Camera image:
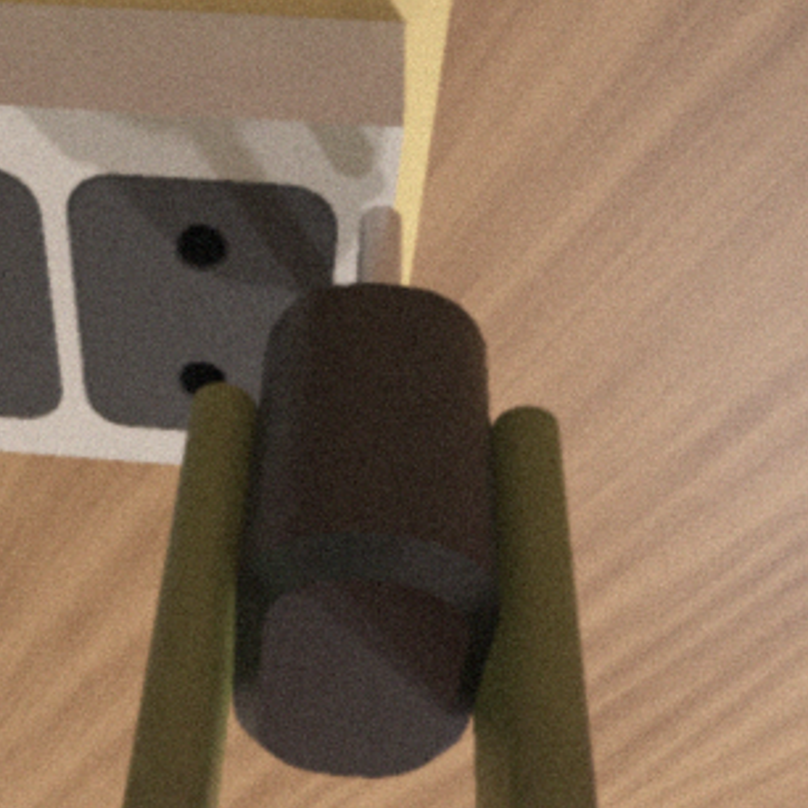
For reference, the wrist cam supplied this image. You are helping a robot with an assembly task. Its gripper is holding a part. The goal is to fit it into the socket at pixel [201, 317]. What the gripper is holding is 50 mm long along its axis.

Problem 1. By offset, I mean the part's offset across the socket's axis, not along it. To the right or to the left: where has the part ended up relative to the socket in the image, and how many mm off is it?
To the right, 18.3 mm
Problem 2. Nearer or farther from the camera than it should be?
nearer
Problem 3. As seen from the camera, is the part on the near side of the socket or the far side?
near
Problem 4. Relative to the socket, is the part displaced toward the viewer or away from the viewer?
Toward the viewer
